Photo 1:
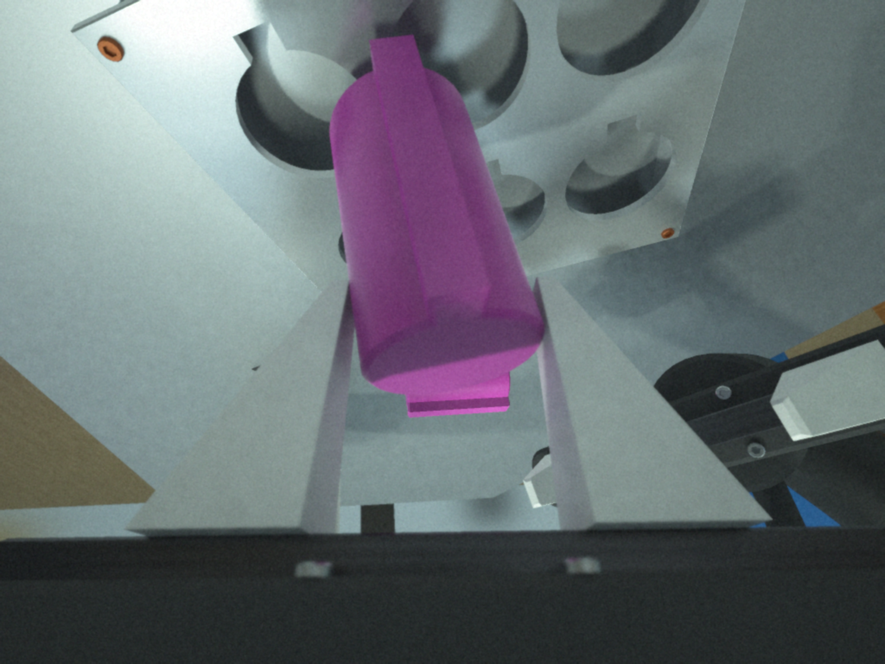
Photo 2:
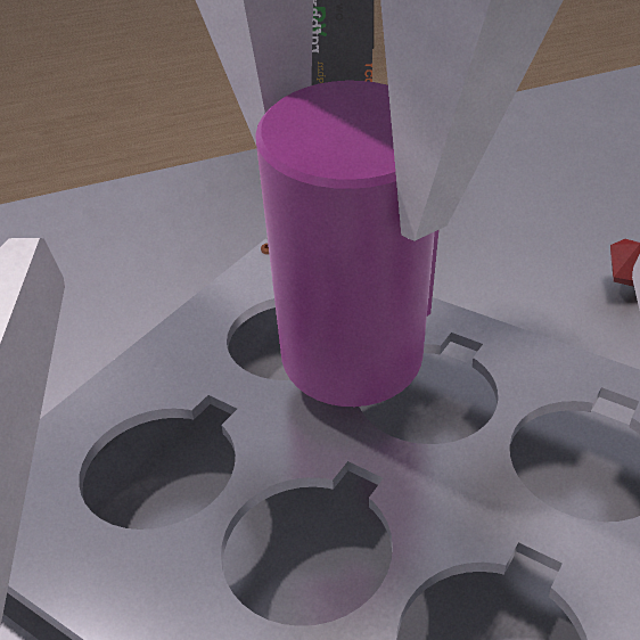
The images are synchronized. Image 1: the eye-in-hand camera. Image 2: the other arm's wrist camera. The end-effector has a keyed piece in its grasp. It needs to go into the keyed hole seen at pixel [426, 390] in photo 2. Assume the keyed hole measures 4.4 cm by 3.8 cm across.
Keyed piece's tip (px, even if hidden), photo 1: (400, 132)
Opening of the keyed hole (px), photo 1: (459, 67)
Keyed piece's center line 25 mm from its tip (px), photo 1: (416, 199)
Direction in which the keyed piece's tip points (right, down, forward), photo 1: [-0.21, -0.88, 0.44]
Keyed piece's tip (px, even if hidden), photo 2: (352, 352)
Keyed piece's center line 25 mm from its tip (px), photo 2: (351, 285)
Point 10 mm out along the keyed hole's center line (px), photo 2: (428, 363)
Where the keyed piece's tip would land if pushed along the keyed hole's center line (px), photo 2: (352, 377)
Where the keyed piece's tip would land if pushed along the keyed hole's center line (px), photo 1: (398, 112)
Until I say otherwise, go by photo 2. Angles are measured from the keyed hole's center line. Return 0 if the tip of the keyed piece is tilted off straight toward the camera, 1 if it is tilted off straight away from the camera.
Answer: 1
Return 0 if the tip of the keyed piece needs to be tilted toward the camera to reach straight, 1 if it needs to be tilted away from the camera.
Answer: 0
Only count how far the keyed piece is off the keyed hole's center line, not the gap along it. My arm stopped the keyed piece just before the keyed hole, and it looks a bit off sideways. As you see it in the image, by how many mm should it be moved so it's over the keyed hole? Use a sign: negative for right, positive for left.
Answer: -20.0 mm
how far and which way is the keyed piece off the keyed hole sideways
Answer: 20.0 mm left
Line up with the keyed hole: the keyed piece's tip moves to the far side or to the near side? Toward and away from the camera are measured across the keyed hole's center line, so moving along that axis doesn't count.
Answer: Near side
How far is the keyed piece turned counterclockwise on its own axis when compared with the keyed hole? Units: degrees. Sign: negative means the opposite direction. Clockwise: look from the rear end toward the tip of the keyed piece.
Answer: -16
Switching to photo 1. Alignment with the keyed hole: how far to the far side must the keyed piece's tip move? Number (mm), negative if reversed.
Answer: -9.1
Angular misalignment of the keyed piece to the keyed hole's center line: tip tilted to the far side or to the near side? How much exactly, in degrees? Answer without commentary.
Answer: 5° to the near side
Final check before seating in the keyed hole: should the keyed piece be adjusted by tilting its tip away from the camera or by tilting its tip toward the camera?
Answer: It should be adjusted by tilting its tip 5° away from the camera.
